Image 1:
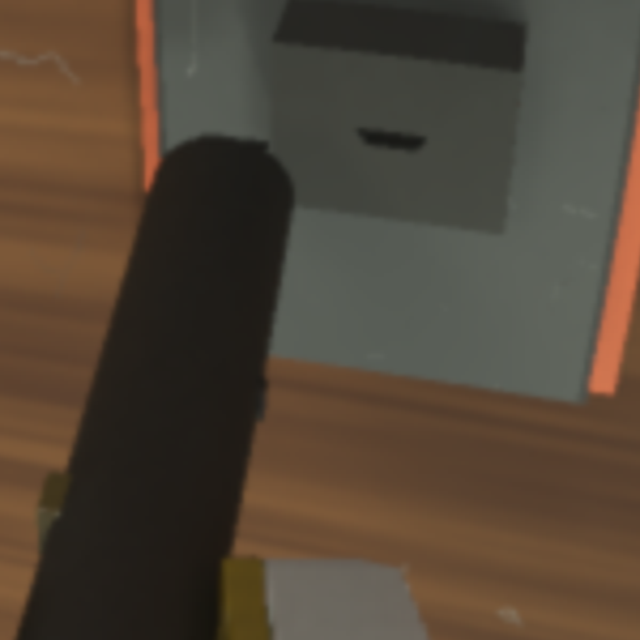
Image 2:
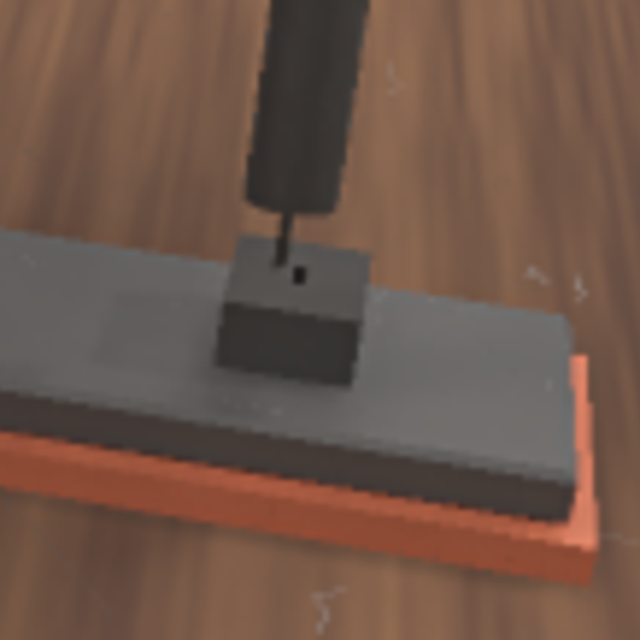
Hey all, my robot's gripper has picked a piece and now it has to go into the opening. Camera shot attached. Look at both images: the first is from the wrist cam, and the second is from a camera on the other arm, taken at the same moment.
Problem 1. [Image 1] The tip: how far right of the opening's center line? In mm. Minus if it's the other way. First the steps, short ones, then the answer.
Tip at [234, 144], opening at [391, 140]
Gap along the axis ≈ 5.0 mm
Pushed straight in, it lands at [250, 102]
Its miss has a component of 146.6 px left
Scale that way ≈ 15.81 px/mm
Offset = 146.6 / 15.81 = 9.3 mm
Answer: -9.3

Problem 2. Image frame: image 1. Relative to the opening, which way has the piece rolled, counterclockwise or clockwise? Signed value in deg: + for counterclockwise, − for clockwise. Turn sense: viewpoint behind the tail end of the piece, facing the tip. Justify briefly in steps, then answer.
Across its tip, its midline runs from [200, 141] to [267, 147]
Matched to the opening, that would run from [200, 141] to [267, 146]
So it's rolled about 1° clockwise
Answer: -1

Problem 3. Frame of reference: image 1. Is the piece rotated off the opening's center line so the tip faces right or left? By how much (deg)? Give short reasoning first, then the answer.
Tip at [234, 144]
30 mm back along its center line: [153, 487]
If it were straight, that would be at [103, 482]
The difference has a component of 50.1 px right
At about 21.08 px/mm, that's 50.1 / 21.08 = 2.4 mm
Its tail end leans asin(2.4 / 30) = 5° that way, so its tip points left
Answer: left, 5°

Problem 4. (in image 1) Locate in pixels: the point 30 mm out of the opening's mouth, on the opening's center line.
[310, 463]

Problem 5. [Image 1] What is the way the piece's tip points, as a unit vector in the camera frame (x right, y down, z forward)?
[0.23, -0.71, 0.67]

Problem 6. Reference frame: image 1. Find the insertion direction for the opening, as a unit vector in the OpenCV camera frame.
[0.31, -0.70, 0.64]

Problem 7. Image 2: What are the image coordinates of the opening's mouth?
[299, 275]

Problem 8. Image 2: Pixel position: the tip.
[281, 261]

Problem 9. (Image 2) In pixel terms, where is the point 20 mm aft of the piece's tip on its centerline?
[315, 30]

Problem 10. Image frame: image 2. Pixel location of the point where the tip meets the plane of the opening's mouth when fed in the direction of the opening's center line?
[273, 315]
